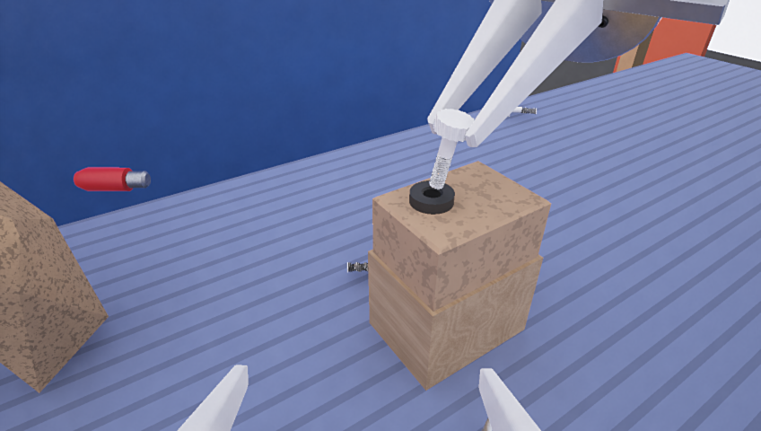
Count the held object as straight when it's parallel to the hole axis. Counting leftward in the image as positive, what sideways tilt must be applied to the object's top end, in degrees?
10°
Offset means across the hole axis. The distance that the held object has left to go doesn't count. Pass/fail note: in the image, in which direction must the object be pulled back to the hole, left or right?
Left
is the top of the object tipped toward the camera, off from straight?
yes
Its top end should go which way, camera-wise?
Away from the camera.
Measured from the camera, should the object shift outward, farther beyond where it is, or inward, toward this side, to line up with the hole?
Inward
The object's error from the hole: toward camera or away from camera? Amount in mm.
Away from camera, 1.8 mm.
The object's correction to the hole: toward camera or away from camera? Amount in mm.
Toward camera, 1.8 mm.
